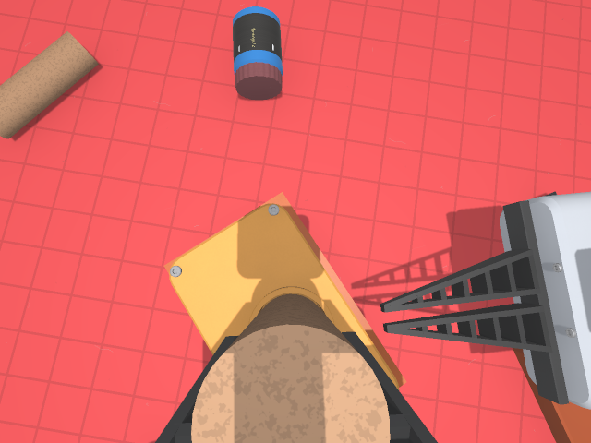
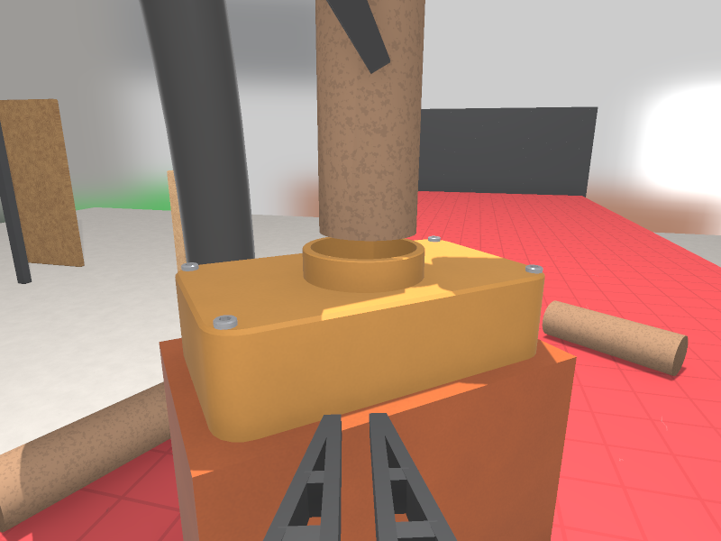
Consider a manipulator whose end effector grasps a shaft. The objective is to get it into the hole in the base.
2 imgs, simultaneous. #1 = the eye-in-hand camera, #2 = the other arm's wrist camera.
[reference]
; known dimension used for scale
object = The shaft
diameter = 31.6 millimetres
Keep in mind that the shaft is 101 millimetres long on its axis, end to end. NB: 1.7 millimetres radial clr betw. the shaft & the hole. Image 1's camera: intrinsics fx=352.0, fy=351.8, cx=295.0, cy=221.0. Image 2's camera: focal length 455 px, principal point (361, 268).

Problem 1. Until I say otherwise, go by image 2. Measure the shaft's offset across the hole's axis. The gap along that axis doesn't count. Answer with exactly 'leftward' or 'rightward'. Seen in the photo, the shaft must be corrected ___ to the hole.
leftward
